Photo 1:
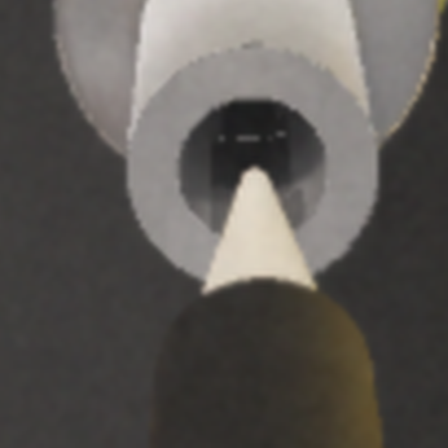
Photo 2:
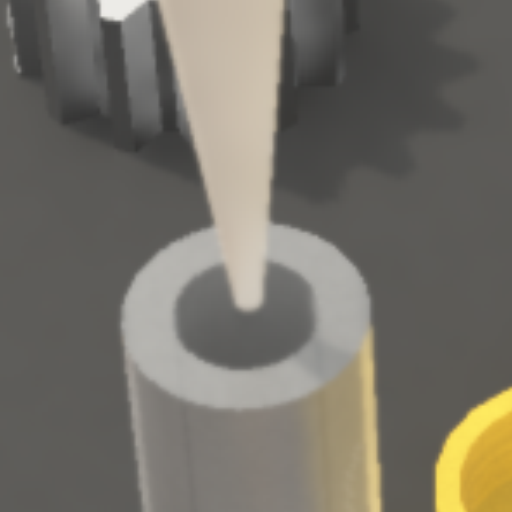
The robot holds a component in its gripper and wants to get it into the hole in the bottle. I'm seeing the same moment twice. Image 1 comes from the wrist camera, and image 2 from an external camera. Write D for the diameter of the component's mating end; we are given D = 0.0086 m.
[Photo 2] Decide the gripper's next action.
It's lined up and straight, so slide it straight in.
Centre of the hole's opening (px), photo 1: (252, 171)
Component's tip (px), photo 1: (255, 182)
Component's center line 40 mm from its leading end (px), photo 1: (264, 429)
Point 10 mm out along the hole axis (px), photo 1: (255, 221)
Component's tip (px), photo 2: (248, 299)
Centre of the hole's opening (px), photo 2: (246, 313)
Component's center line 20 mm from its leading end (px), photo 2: (228, 77)
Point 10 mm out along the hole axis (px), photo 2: (237, 207)
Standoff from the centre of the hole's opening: 1.5 mm
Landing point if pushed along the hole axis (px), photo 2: (249, 315)
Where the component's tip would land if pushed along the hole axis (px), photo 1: (254, 175)
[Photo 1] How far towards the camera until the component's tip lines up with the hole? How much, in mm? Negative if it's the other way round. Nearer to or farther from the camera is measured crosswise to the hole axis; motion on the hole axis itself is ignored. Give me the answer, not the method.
+0.3
